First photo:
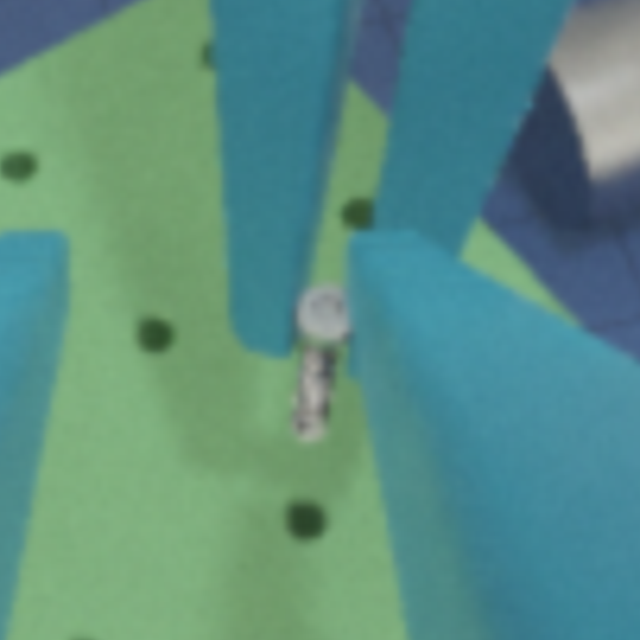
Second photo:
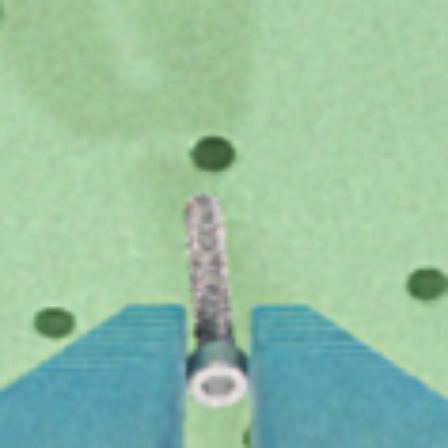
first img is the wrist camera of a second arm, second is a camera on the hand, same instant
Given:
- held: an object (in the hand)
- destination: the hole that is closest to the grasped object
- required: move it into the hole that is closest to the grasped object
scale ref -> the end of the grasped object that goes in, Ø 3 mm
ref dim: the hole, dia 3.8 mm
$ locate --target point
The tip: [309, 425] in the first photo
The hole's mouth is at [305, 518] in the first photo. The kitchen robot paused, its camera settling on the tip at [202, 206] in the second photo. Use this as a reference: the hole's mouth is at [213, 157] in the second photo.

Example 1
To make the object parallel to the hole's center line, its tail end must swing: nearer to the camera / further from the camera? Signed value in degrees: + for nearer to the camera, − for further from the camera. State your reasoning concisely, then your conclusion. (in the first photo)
Tip at [309, 425]
10 mm back along its center line: [317, 367]
If it were straight, that would be at [311, 359]
The difference has a component of 8.0 px nearer to the camera
At about 10.71 px/mm, that's 8.0 / 10.71 = 0.7 mm
Its tail end leans asin(0.7 / 10) = 4° that way, so its tip points further from the camera
Answer: -4

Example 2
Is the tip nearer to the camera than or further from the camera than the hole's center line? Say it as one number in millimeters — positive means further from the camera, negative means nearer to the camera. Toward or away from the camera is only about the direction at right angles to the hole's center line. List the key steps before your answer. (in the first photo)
The first photo: tip at [309, 425], hole at [305, 518]
The second photo: tip at [202, 206], hole at [213, 157]
Let g be the gap along the axis, d the offset away from the first photo's camera, and s the offset to the right in the first photo
s ≈ 0.0 mm
In the first photo it looks 7.6 mm out along the axis: 0.48 g + 0.87 d = 7.6
In the second photo it looks 3.9 mm out along the axis: 0.6 g - 0.77 d - 0.21 s = 3.9
Solving: g = 10.4 mm, d = 3.0 mm
Answer: +3.0

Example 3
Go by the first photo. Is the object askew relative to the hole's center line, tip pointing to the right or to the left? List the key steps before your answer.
Tip at [309, 425]
10 mm back along its center line: [317, 367]
If it were straight, that would be at [311, 359]
The difference has a component of 6.4 px to the right
At about 12.59 px/mm, that's 6.4 / 12.59 = 0.5 mm
Its tail end leans asin(0.5 / 10) = 3° that way, so its tip points to the left
Answer: left
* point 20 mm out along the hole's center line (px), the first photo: [310, 394]
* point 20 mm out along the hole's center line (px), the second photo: [212, 316]
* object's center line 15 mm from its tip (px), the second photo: [214, 342]
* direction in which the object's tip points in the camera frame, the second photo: [-0.06, -0.71, 0.70]
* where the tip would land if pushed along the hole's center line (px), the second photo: [203, 128]
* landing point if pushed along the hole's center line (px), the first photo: [306, 487]

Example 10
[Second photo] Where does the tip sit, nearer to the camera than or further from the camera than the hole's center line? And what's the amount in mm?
nearer, 2.9 mm

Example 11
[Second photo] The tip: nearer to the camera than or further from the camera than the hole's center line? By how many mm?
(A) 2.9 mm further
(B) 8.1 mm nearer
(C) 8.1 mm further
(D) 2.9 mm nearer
D
